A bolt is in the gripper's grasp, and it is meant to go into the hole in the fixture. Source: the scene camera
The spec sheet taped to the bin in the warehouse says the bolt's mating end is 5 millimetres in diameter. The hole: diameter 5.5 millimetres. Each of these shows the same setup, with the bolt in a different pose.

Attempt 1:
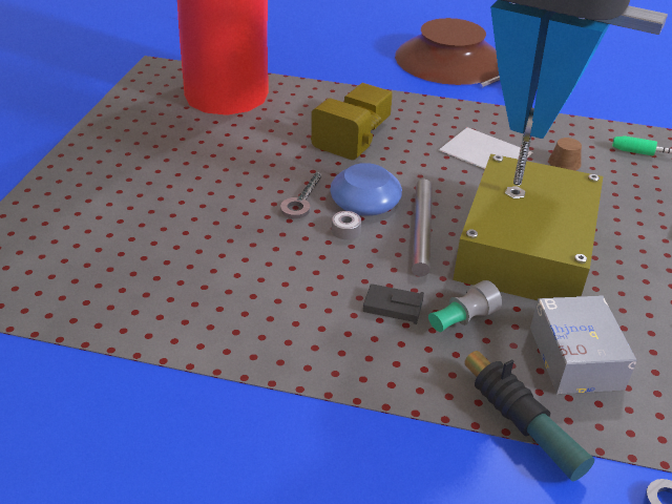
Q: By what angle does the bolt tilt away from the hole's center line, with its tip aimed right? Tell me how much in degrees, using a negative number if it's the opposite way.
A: 0
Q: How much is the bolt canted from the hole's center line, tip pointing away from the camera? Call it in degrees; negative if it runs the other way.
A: 0
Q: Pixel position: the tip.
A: (517, 183)
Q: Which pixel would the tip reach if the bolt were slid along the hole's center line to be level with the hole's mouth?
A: (515, 191)

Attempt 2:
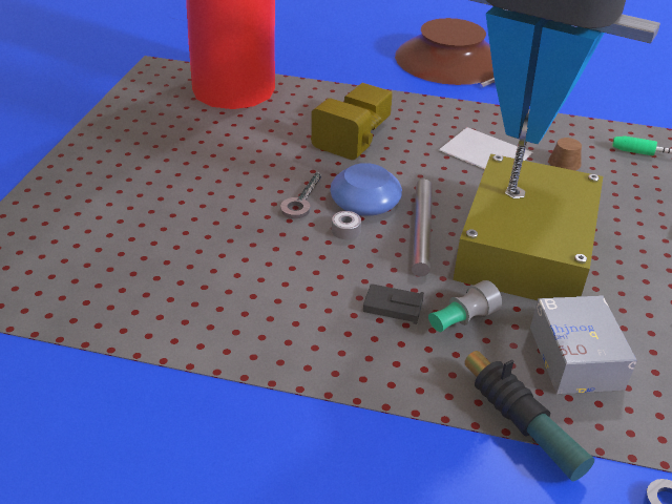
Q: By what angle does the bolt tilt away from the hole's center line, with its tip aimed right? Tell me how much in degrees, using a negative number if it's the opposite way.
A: -1
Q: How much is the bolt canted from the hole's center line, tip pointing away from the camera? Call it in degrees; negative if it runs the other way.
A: -6
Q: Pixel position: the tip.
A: (511, 190)
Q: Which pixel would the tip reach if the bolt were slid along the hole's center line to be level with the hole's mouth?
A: (511, 192)

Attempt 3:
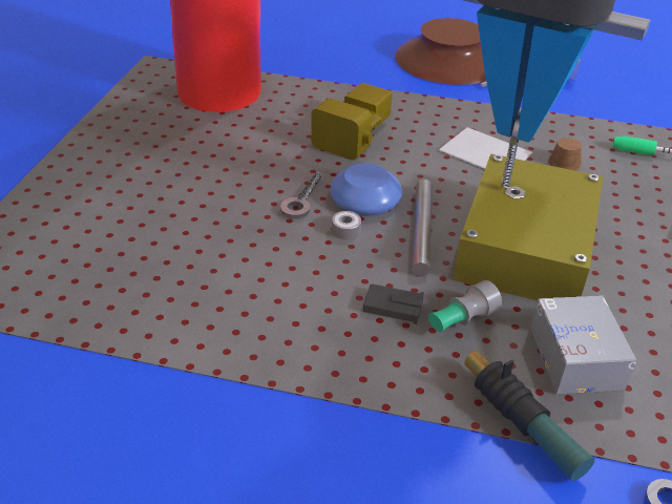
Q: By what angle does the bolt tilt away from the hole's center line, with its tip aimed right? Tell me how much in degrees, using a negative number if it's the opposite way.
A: 0
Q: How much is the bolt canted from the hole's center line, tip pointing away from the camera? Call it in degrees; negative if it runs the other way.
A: 0
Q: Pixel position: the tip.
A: (505, 186)
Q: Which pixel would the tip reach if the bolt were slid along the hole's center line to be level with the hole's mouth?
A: (504, 188)

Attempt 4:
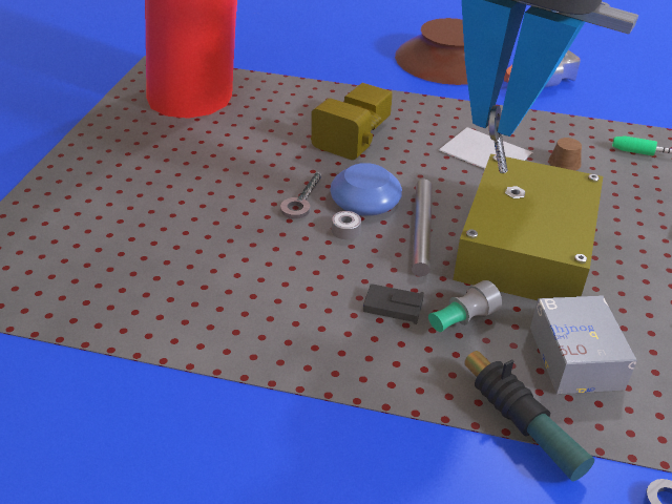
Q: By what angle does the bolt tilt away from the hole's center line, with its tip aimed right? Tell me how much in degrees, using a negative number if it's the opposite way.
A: 13
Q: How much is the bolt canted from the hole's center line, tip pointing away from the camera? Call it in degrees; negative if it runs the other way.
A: 17
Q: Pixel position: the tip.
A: (503, 170)
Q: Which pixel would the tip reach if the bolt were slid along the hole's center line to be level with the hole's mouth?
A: (499, 187)
